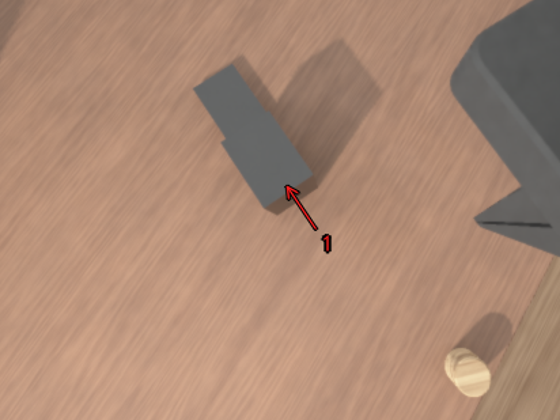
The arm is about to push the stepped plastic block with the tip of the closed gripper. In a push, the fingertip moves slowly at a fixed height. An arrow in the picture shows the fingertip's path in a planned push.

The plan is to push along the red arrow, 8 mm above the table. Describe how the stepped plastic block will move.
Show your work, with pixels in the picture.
The push goes from (315, 228) to (287, 186).
In the picture, it goes mostly up.
The center of mass is at (266, 156). Projected to the push's height, it's at (270, 161).
The push's line passes through the center of mass.
Pushing up, through the center of mass, slides it with almost no turn.
Answer: It slides along with almost no turn.
